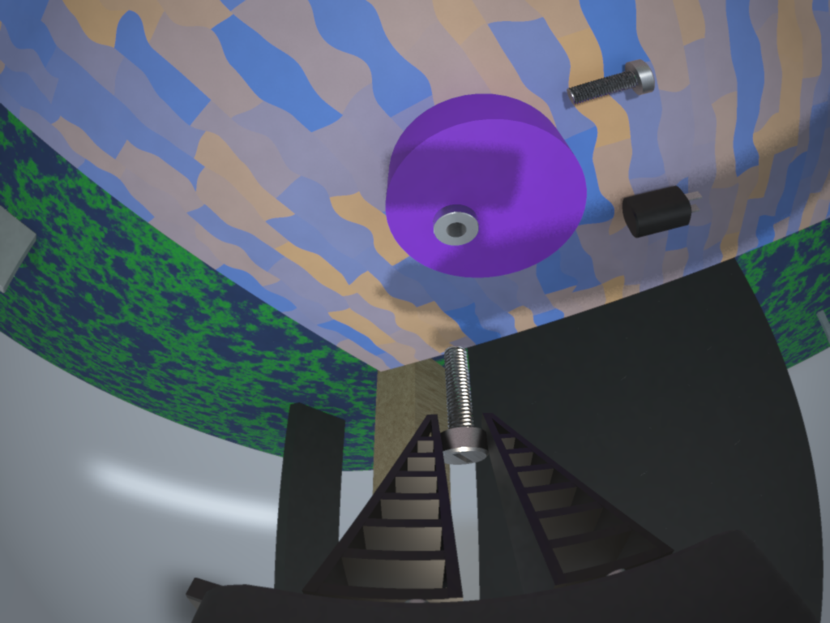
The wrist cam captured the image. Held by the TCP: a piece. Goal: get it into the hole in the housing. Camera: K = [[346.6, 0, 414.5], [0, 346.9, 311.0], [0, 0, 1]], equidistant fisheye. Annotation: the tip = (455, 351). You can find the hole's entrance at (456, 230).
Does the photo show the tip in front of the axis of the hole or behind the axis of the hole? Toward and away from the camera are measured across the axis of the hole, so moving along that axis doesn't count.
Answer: behind
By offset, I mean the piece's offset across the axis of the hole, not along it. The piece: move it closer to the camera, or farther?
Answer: Closer
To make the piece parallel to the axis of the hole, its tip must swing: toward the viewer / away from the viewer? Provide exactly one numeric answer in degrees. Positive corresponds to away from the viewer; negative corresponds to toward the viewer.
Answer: -7.6
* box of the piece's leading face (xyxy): [443, 345, 466, 357]
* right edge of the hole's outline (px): (466, 229)
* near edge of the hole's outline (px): (455, 222)
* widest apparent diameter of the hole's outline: 20 px
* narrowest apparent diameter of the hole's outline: 15 px
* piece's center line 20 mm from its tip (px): (458, 392)
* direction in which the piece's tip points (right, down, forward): [0.00, -0.75, 0.66]
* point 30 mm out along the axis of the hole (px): (461, 271)
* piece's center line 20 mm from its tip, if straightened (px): (457, 395)
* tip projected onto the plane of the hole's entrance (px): (446, 236)
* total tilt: 7.7°
